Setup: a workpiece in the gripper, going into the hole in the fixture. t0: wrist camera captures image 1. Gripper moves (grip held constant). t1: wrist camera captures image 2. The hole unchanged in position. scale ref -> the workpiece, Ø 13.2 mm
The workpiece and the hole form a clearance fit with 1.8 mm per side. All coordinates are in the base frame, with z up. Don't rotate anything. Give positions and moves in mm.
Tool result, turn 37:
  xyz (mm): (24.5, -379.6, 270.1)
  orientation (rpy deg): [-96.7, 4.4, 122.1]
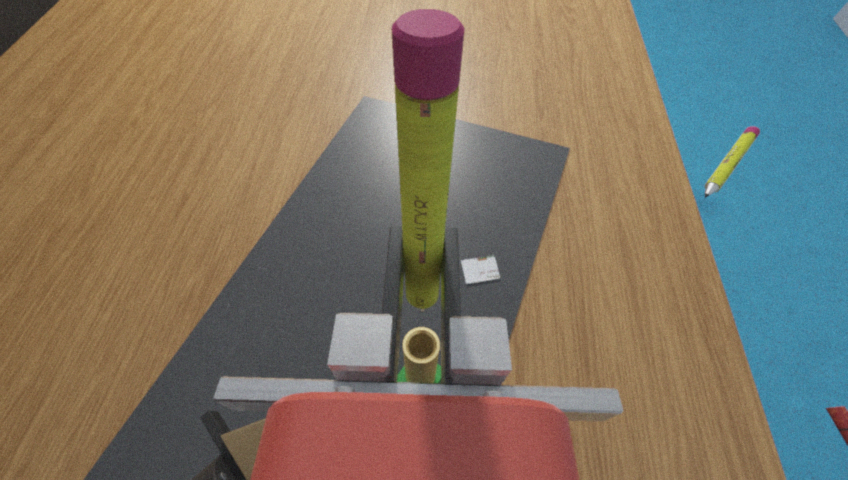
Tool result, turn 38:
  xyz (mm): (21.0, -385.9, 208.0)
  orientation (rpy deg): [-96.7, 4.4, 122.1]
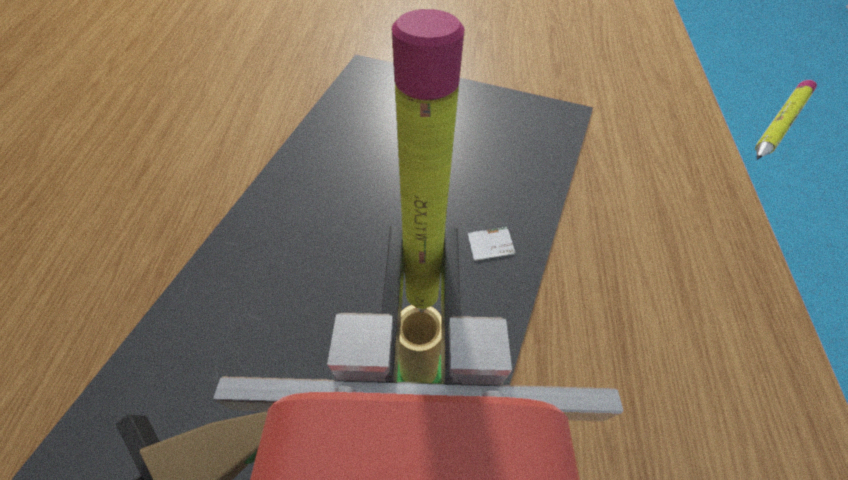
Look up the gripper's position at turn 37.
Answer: (24.5, -379.6, 270.1)
